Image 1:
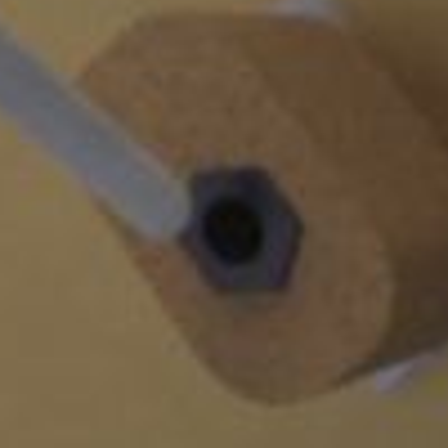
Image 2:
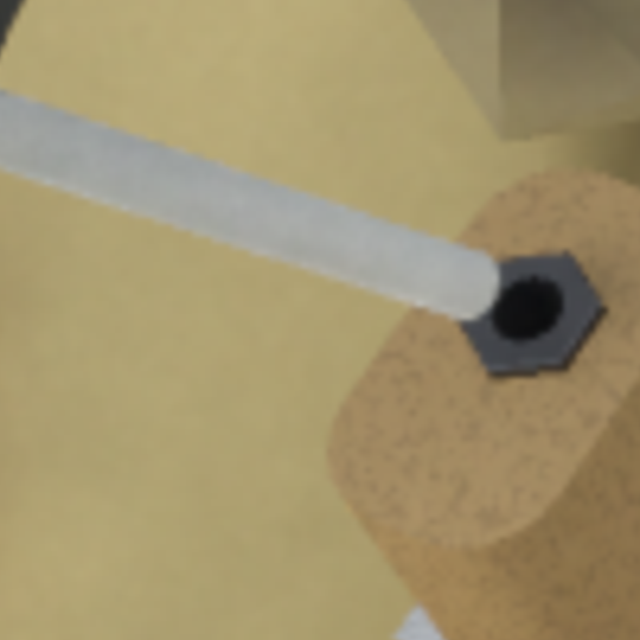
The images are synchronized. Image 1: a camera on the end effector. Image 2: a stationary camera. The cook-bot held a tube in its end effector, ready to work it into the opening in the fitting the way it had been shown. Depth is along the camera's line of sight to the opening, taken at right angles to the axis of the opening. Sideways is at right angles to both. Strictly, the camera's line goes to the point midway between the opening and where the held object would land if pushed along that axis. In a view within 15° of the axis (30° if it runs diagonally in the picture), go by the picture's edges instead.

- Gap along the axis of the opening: 11 mm
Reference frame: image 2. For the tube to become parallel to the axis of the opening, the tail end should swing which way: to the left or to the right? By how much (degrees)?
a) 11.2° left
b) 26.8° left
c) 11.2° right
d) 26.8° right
d
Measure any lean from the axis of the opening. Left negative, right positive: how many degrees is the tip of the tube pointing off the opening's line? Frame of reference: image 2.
26.8°
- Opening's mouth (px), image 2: (527, 309)
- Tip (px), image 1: (162, 208)
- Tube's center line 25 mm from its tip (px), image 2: (293, 226)
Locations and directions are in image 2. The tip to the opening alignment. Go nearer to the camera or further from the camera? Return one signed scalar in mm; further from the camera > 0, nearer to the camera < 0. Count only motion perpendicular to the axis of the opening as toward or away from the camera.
2
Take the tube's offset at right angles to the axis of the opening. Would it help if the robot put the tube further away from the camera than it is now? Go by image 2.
Yes
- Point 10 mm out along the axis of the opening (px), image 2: (497, 261)
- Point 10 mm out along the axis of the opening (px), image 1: (190, 239)
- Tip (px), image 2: (472, 286)
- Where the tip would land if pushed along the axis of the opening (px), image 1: (210, 200)
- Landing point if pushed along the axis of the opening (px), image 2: (506, 340)
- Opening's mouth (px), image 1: (232, 231)
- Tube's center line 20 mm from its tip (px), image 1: (70, 130)
